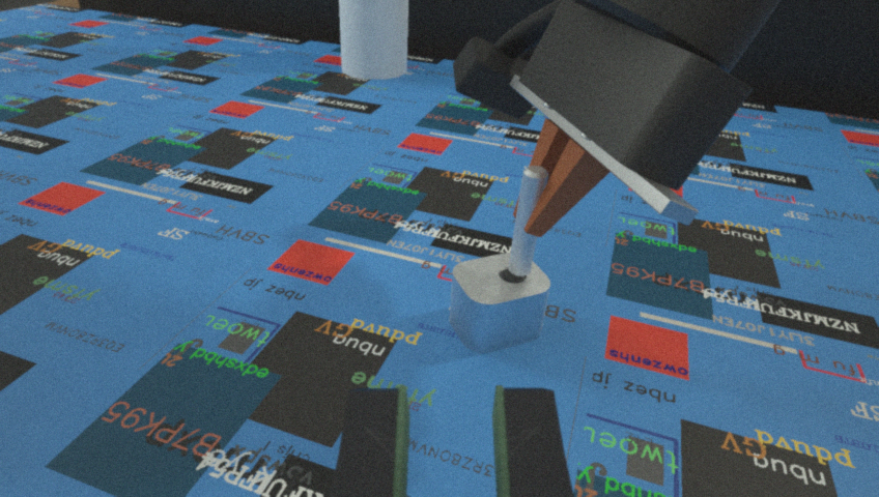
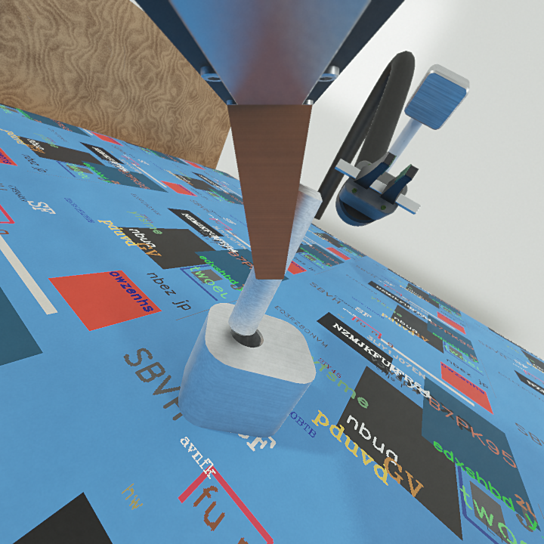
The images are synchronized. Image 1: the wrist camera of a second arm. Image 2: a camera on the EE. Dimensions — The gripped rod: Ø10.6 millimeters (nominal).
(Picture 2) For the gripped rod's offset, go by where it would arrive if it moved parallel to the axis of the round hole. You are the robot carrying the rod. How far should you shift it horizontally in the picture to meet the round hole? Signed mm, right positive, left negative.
+3.1 mm
